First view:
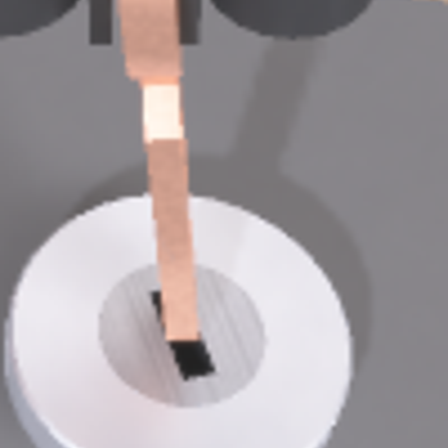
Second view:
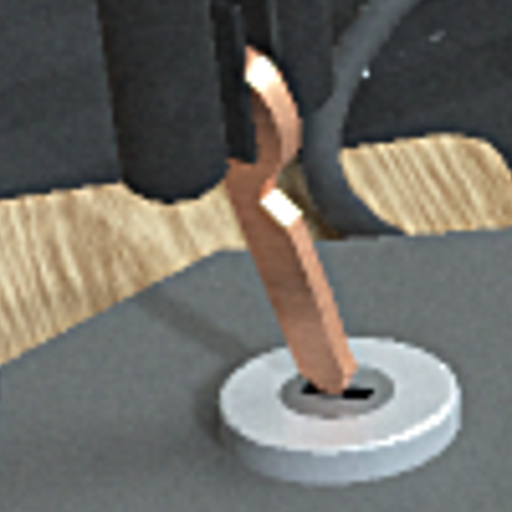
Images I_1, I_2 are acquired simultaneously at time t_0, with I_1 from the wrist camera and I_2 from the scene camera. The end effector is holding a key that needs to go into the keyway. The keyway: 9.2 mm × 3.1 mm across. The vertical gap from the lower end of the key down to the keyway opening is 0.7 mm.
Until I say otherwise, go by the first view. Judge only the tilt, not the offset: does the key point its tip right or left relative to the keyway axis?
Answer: Right
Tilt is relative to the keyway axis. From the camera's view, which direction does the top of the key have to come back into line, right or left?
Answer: Right
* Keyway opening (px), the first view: (182, 332)
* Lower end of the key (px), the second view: (337, 387)
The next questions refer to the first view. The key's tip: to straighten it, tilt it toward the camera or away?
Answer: Away, by 7°.
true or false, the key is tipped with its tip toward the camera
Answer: true
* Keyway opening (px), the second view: (337, 391)
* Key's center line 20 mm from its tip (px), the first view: (167, 160)
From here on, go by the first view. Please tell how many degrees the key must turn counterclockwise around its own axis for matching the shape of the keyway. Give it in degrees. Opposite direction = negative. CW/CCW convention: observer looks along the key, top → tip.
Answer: 19
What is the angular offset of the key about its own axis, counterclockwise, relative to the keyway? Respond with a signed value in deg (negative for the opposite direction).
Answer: -19
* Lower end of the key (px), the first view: (183, 329)
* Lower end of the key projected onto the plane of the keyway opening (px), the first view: (182, 333)
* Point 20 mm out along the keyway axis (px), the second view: (327, 249)
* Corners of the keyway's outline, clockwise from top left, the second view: (307, 382), (375, 389), (367, 401), (299, 393)
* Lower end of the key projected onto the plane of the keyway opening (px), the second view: (337, 391)
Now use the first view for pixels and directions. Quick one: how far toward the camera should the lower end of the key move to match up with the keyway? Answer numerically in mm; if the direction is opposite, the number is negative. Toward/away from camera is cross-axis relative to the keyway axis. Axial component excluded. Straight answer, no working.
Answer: -0.1
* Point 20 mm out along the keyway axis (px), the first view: (220, 199)
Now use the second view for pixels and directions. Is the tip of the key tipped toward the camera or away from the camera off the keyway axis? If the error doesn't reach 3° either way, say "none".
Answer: none
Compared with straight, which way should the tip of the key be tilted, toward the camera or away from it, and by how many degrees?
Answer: Toward the camera, 2°
